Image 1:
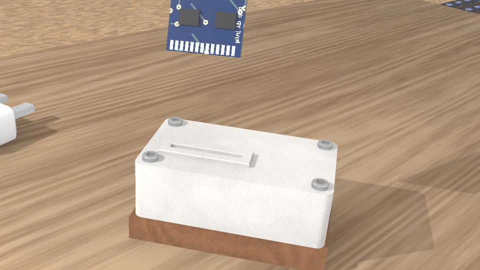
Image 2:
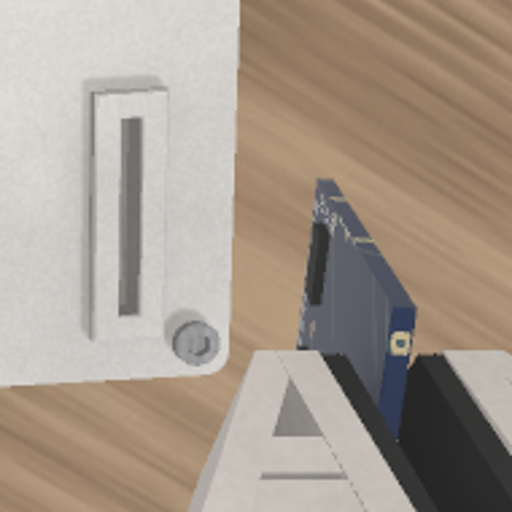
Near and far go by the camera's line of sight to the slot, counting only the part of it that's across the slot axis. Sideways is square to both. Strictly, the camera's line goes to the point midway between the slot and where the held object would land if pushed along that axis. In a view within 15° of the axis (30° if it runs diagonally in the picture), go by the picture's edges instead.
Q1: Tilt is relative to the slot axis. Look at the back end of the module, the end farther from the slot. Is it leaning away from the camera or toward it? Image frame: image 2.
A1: Toward it
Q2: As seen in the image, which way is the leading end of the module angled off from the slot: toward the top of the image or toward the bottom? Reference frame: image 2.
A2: top
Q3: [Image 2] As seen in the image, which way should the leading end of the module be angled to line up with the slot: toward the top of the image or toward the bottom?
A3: bottom
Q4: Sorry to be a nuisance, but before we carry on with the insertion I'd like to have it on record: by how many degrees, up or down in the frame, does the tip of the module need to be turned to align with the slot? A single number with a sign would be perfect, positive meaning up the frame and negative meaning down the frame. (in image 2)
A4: -12°
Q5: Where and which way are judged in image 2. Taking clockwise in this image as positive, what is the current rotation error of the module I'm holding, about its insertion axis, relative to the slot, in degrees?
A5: +3°
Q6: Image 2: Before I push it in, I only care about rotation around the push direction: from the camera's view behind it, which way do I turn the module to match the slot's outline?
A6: Counterclockwise
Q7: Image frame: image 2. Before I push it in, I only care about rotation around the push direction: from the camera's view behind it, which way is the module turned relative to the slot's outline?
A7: Clockwise
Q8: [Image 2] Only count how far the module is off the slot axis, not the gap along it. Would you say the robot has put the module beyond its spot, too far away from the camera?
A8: Yes
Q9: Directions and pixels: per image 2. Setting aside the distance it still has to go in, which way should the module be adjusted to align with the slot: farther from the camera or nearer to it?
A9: Nearer
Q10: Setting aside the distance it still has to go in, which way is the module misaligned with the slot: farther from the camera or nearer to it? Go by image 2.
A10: Farther
